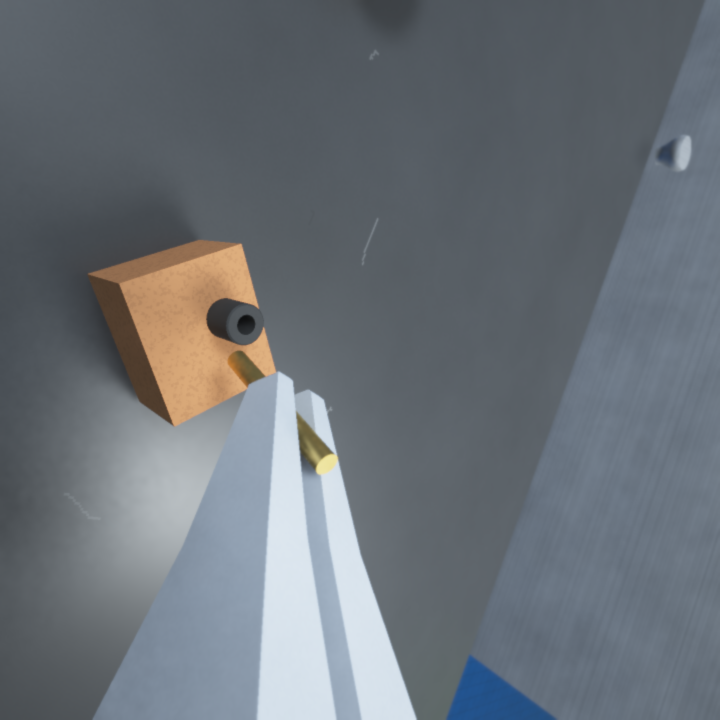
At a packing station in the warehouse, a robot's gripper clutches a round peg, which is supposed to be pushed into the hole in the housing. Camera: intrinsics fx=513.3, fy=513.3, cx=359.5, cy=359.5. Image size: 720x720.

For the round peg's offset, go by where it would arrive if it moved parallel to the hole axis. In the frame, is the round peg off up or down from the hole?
down
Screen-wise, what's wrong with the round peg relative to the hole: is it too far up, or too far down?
It's too far down on the screen.
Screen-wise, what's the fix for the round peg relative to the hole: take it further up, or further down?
Take it further up on the screen.
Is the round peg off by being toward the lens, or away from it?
Toward the lens, 1.2 mm.
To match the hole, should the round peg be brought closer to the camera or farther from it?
Farther
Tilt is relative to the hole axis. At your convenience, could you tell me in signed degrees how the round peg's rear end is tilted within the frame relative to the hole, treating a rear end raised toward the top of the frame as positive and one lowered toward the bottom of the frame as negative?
-18°
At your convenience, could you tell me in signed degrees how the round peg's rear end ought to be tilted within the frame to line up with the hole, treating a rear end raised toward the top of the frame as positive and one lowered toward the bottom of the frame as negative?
+18°
